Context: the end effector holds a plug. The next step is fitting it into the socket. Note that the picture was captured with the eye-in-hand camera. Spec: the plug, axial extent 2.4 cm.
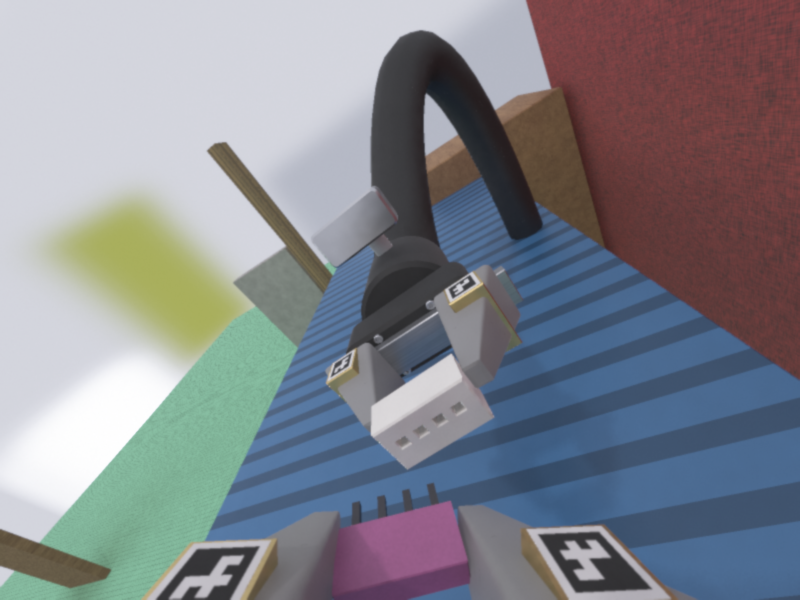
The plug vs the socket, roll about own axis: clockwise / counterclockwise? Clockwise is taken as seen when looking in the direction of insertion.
clockwise
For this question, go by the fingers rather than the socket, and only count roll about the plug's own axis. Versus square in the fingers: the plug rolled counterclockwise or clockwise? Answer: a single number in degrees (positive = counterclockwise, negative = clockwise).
10
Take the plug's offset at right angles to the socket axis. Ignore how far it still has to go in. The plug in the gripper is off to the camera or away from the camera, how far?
Away from the camera, 9.5 mm.
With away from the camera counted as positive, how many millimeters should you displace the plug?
-9.5 mm
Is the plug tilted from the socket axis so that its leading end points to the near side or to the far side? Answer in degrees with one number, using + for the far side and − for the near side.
1
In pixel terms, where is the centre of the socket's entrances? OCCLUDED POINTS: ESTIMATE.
(430, 426)
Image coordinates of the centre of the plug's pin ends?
(393, 495)
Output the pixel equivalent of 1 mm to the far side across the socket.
2.2
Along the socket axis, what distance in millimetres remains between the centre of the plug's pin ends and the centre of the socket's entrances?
16.5 mm
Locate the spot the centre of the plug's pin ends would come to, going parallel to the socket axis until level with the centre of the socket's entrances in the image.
(391, 452)
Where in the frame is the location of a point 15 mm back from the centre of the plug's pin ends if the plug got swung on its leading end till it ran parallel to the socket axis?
(397, 548)
